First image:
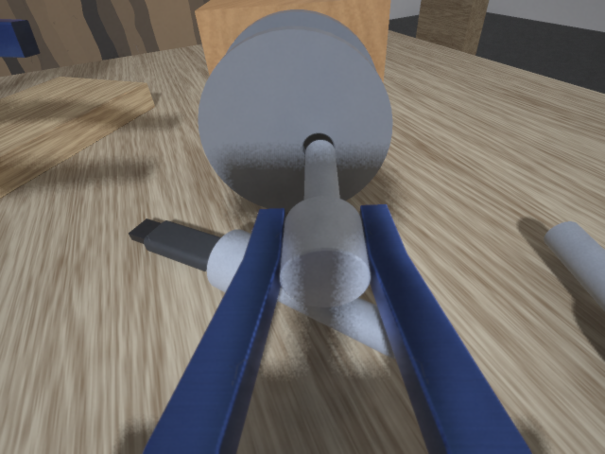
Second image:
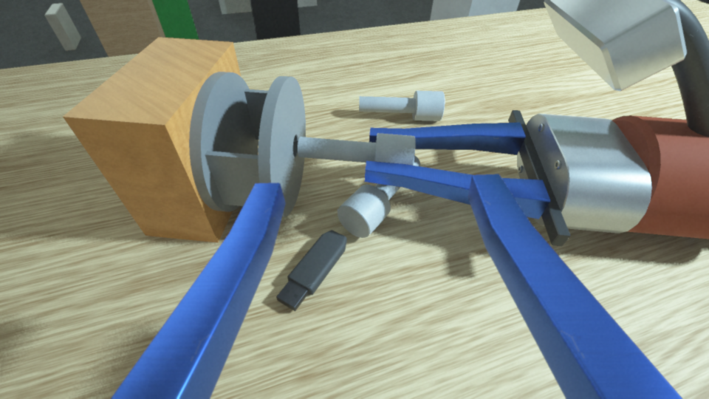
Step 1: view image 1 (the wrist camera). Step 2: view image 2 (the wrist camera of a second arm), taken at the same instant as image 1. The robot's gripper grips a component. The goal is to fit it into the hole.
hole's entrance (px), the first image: (318, 148)
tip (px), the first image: (320, 153)
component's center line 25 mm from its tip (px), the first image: (321, 186)
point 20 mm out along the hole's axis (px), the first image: (318, 173)
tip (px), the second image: (299, 147)
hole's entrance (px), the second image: (295, 145)
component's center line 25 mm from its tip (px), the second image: (339, 150)
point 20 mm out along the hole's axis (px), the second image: (327, 148)
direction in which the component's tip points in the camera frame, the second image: [-0.99, -0.09, 0.05]
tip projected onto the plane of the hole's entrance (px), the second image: (296, 146)
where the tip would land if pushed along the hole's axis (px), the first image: (320, 150)
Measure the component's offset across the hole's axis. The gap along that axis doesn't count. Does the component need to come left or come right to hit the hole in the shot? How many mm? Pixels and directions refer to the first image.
Left, 1 mm
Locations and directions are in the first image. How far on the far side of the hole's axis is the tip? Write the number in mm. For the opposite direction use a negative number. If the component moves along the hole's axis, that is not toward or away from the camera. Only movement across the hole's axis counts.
1
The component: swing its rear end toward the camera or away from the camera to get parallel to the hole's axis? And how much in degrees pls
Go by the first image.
0°
